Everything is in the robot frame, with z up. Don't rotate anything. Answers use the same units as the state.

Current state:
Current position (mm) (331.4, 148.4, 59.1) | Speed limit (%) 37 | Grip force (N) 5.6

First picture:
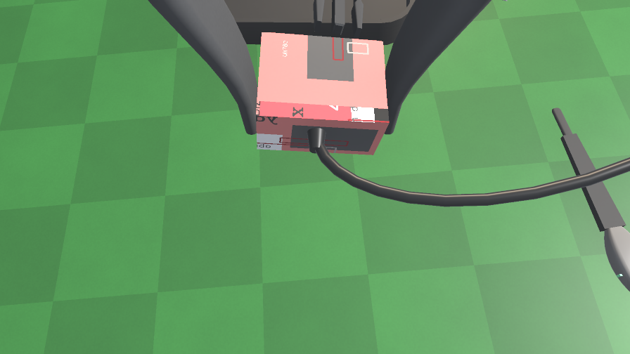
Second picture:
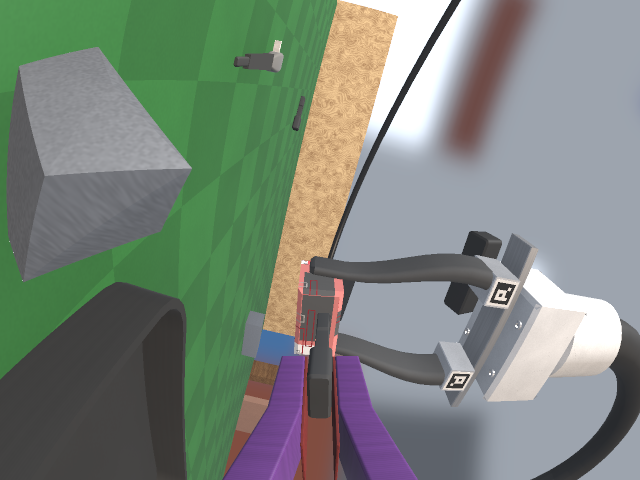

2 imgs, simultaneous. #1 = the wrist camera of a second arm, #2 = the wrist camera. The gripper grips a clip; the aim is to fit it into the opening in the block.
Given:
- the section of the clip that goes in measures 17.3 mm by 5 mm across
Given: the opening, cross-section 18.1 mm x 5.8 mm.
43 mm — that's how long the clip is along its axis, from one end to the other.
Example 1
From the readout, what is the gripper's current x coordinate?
331.4
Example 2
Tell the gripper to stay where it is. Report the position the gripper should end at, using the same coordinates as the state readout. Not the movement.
(331.4, 148.4, 59.1)
